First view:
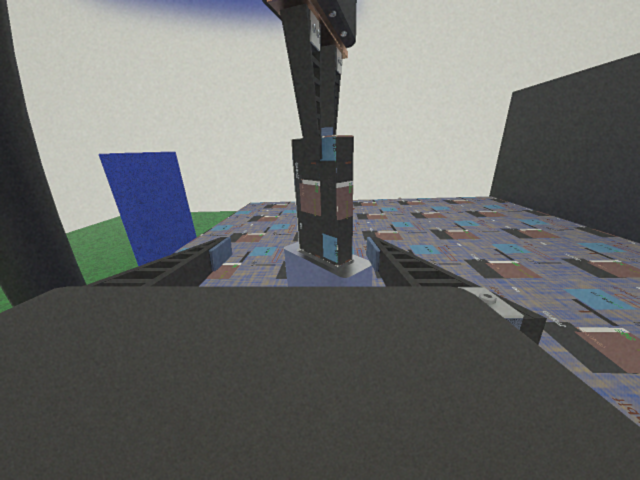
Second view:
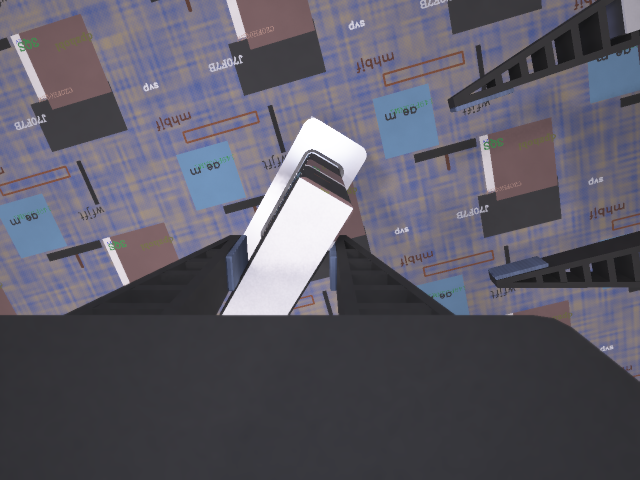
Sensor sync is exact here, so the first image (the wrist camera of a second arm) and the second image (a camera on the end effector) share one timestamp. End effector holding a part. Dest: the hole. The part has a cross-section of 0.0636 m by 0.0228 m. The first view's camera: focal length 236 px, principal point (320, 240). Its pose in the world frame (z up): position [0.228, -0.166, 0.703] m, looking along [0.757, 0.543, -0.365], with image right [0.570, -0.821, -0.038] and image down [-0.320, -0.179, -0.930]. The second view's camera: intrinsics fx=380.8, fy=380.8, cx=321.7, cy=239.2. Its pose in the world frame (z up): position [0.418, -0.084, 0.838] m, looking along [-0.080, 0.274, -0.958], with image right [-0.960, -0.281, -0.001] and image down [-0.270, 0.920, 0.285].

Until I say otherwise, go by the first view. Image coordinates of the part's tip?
(324, 253)
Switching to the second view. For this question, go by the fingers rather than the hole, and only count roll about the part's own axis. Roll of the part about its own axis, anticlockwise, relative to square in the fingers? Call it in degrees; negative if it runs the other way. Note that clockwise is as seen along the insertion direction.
-30
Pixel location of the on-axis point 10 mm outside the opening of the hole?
(300, 207)
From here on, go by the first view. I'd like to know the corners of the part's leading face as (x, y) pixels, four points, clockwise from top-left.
(299, 248), (313, 243), (352, 259), (338, 266)
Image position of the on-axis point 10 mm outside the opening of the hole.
(323, 246)
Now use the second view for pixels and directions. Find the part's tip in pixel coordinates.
(300, 203)
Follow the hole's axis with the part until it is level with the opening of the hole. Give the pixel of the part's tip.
(300, 203)
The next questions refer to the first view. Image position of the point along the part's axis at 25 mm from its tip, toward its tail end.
(323, 232)
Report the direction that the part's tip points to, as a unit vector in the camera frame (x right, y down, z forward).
[0.04, 0.93, 0.36]
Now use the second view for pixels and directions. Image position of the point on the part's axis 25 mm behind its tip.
(298, 212)
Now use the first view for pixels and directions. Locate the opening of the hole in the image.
(323, 255)
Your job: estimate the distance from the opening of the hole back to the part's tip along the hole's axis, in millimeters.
1.2
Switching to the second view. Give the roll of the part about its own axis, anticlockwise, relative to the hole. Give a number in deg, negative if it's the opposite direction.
0
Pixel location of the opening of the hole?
(301, 204)
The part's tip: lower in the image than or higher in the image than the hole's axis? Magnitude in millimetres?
0.6 mm higher
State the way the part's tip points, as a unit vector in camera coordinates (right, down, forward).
[0.00, -0.29, 0.96]
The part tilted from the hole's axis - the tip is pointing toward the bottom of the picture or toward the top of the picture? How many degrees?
0°
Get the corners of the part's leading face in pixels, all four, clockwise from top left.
(310, 152), (339, 169), (291, 251), (263, 236)
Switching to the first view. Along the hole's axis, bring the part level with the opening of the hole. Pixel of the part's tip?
(324, 254)
